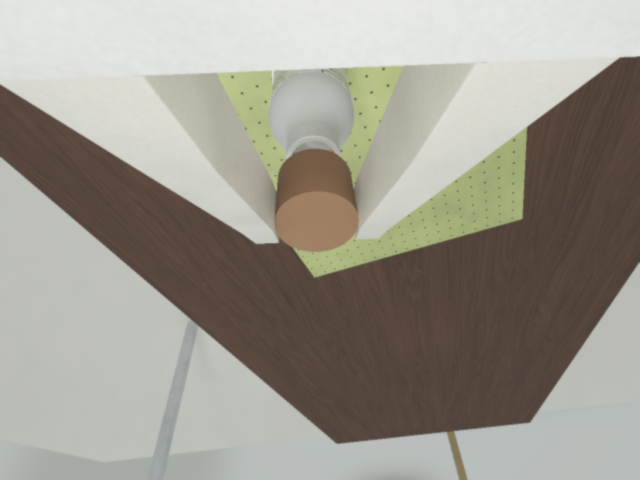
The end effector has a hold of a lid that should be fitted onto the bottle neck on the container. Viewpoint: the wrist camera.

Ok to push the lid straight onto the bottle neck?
Yes. It's lined up and straight, so push it straight on.
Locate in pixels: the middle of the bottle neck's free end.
[313, 161]
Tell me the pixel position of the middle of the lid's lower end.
[314, 180]
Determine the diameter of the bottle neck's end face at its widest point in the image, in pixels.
53 px
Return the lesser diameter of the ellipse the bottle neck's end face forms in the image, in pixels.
45 px
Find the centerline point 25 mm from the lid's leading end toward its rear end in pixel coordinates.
[316, 222]
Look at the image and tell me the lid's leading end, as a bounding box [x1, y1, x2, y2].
[277, 148, 351, 207]
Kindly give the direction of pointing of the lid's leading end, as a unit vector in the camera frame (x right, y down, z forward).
[-0.04, -0.73, 0.68]
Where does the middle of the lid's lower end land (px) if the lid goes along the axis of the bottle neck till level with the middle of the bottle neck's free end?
[313, 160]
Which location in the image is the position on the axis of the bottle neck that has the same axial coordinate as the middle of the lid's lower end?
[314, 180]
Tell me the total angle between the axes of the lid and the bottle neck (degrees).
0.2 degrees
